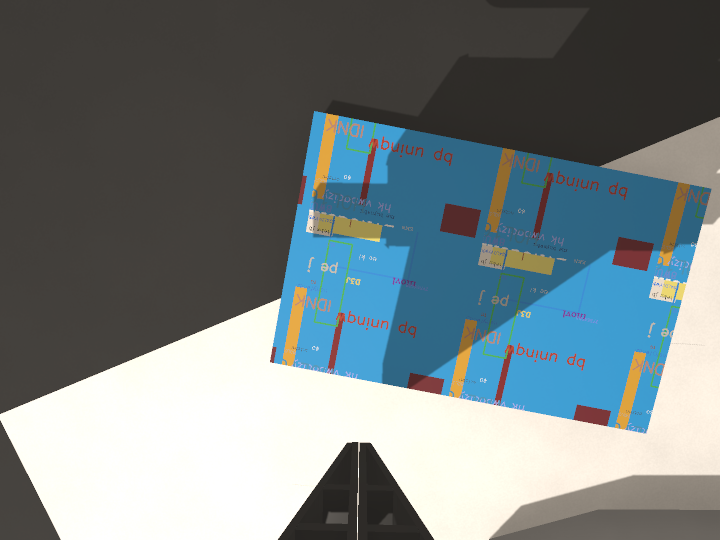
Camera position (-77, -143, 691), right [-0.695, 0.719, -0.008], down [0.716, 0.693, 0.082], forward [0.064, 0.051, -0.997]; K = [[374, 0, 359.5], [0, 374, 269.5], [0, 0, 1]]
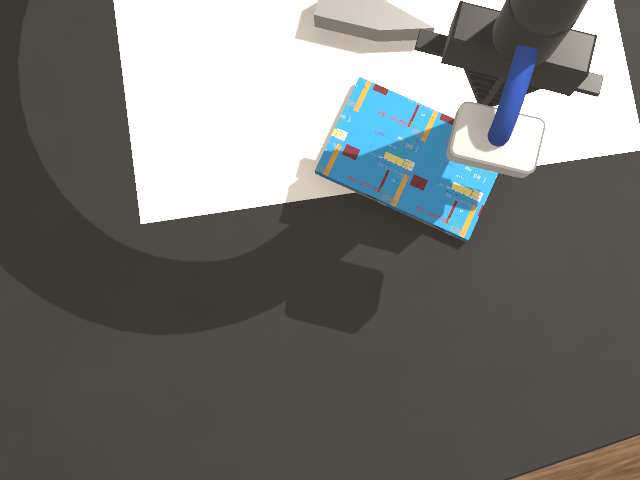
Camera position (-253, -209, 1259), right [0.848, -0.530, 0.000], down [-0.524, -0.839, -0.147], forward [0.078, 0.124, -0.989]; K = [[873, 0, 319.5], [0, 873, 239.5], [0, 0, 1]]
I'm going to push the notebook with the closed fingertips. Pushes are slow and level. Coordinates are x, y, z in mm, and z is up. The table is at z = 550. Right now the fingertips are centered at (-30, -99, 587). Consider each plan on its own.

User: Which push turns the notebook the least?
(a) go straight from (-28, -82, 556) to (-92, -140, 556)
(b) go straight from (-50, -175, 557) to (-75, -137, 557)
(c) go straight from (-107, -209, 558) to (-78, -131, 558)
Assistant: (b)

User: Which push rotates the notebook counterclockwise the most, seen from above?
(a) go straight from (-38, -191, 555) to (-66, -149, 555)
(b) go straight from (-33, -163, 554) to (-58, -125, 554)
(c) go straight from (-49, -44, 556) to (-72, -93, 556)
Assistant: (b)

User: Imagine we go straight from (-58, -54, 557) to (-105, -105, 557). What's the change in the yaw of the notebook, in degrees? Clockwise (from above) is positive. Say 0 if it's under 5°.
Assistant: -14

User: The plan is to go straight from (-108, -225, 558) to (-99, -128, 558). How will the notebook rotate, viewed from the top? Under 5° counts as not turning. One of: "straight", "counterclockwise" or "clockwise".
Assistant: counterclockwise

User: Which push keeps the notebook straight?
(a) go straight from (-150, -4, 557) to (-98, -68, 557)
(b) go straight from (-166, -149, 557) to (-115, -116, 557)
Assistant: (b)

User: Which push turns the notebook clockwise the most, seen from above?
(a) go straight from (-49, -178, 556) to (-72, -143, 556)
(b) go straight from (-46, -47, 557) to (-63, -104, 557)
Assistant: (b)

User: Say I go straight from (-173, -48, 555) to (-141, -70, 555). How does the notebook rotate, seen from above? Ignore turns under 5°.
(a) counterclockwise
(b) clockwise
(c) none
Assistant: c

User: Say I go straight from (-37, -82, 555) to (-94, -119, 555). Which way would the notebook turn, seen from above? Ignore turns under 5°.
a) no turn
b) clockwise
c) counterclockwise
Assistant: b

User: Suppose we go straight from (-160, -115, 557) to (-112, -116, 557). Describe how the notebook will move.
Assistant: It slides, and turns counterclockwise by about 10° (seen from above).

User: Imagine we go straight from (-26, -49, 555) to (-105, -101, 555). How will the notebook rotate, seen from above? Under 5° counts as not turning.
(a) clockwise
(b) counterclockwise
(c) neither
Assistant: b
